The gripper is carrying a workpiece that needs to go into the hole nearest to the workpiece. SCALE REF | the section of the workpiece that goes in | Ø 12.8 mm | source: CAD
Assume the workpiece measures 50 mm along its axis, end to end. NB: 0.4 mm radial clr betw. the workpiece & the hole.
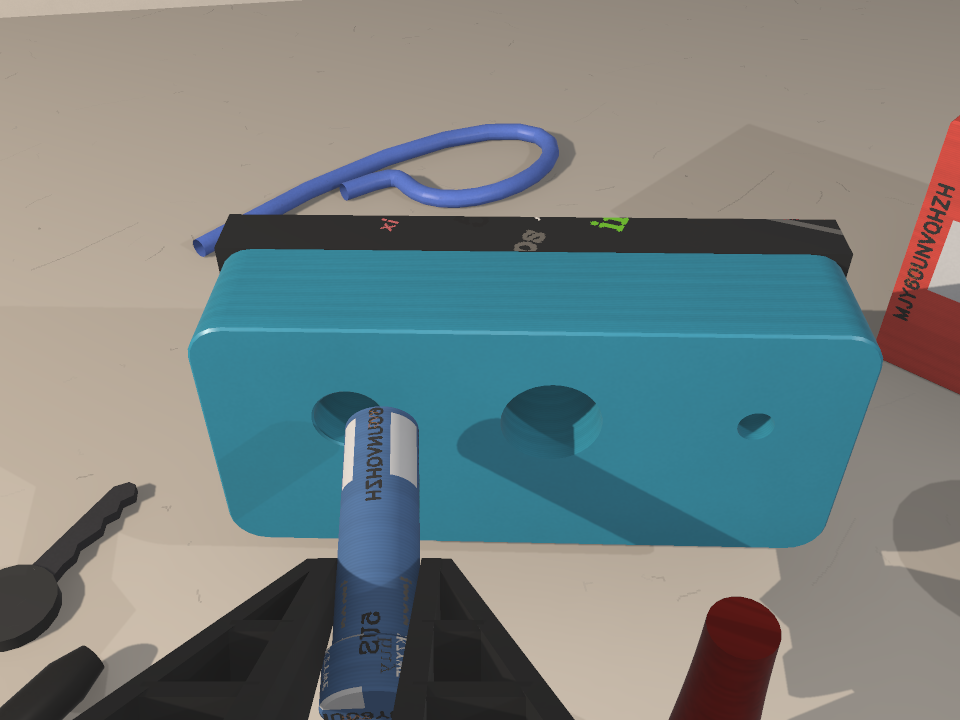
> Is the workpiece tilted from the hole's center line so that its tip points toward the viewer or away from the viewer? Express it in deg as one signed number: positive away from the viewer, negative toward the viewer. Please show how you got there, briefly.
Tip at (382, 430)
30 mm back along its center line: (378, 583)
If it were straight, that would be at (360, 570)
The difference has a component of 11.9 px away from the viewer
At about 4.09 px/mm, that's 11.9 / 4.09 = 2.9 mm
Its tail end leans asin(2.9 / 30) = 6° that way, so its tip points toward the viewer
Answer: -6

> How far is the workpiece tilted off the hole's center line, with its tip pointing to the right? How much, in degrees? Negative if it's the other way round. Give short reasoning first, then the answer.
Tip at (382, 430)
30 mm back along its center line: (378, 583)
If it were straight, that would be at (360, 570)
The difference has a component of 20.6 px to the right
At about 6.67 px/mm, that's 20.6 / 6.67 = 3.1 mm
Its tail end leans asin(3.1 / 30) = 6° that way, so its tip points to the left
Answer: -6

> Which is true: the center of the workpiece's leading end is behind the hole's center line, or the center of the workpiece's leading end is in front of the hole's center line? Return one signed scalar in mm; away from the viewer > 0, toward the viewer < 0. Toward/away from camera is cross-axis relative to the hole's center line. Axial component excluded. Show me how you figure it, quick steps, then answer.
Tip at (382, 430), hole at (349, 419)
Gap along the axis ≈ 10.2 mm
Pushed straight in, it lands at (388, 391)
Its miss has a component of 34.9 px toward the viewer
Scale that way ≈ 3.93 px/mm
Offset = 34.9 / 3.93 = 8.9 mm
Answer: -8.9

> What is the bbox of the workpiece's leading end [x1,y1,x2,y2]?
[345, 406, 418, 452]

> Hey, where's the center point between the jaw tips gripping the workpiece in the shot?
(379, 581)

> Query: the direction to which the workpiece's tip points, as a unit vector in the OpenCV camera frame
[-0.05, -0.72, 0.69]
